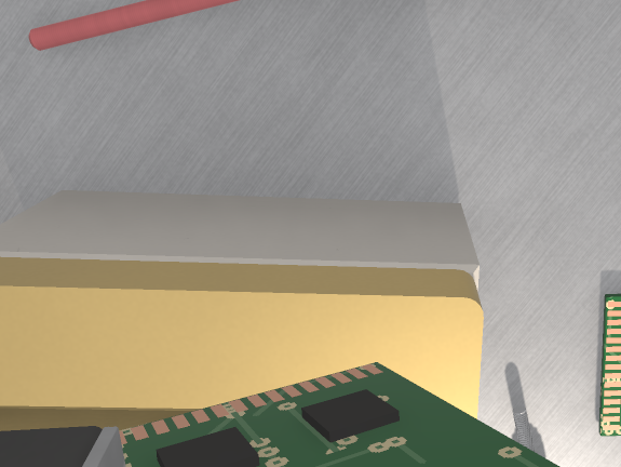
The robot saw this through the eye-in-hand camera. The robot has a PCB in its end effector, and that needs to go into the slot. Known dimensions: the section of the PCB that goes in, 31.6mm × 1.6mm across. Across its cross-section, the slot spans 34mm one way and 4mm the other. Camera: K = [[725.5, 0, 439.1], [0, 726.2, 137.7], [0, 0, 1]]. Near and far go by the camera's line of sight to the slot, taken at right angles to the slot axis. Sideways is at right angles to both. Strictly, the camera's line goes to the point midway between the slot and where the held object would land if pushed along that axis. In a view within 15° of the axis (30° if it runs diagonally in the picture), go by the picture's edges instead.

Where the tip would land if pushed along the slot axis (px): (277, 328)
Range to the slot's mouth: 11.8 cm
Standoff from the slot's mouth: 18.7 mm
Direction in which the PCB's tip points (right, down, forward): [-0.51, 0.01, 0.86]
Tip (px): (249, 402)
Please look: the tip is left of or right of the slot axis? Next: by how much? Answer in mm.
Right, 15.0 mm
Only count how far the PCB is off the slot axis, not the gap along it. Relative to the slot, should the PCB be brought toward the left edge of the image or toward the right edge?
It should be brought toward the left edge.
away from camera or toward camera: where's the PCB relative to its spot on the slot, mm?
toward camera, 23.9 mm
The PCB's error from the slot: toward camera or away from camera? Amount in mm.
Toward camera, 23.9 mm.
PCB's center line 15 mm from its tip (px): (296, 450)
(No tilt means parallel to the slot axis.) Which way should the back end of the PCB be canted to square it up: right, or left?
It should be canted left.
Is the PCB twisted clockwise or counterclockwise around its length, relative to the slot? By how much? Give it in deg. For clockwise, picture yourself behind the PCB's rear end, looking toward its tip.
Counterclockwise, 4°
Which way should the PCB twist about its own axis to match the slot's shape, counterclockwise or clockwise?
Clockwise
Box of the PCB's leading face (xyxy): [93, 361, 377, 452]
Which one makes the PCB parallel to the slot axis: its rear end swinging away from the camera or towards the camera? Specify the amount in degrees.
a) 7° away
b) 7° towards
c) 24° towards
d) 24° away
d
